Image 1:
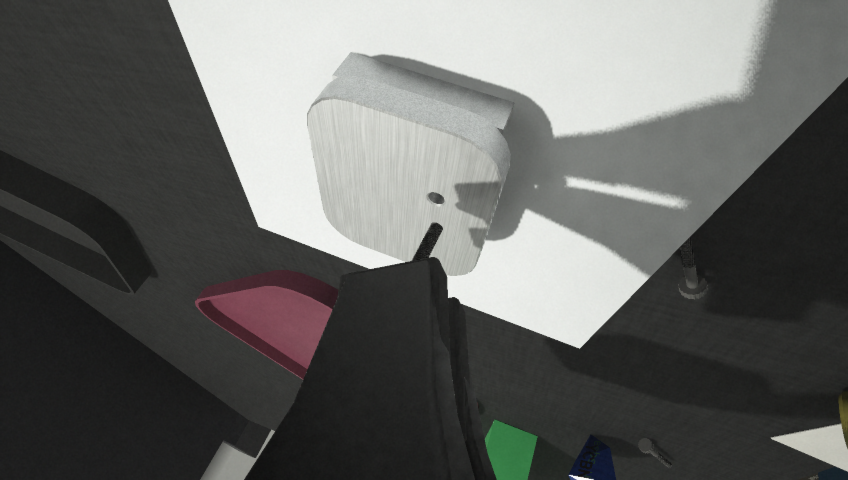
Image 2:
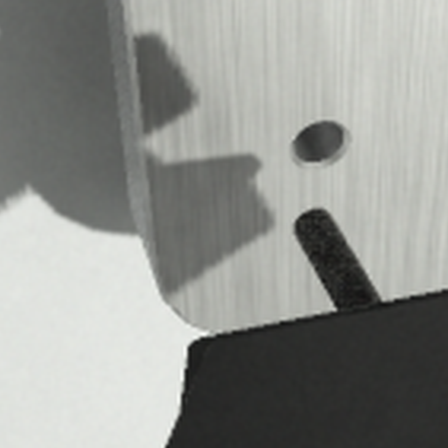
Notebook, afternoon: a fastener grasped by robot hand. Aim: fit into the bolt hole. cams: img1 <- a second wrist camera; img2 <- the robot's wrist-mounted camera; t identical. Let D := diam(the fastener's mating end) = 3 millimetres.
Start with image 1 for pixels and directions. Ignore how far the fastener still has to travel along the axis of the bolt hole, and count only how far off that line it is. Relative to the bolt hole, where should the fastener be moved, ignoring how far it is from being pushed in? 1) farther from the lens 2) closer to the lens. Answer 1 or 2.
1
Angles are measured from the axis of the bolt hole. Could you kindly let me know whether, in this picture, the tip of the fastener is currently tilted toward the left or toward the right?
The tip is tilted toward the right.
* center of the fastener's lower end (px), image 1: (437, 226)
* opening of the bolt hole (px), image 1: (435, 199)
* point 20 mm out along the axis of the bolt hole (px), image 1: (402, 270)
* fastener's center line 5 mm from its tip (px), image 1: (427, 244)
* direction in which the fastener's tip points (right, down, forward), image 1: [0.41, -0.78, 0.47]
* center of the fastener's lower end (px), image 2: (312, 223)
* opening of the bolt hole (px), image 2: (320, 145)
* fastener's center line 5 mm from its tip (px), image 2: (338, 268)
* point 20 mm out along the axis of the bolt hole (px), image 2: (414, 339)
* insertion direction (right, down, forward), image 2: [-0.37, -0.67, 0.65]
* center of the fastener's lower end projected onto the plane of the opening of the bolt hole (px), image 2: (282, 158)
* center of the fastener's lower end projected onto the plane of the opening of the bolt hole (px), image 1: (448, 202)
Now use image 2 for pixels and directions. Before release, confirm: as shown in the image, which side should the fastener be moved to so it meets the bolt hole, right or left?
Right
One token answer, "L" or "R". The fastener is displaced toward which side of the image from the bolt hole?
L
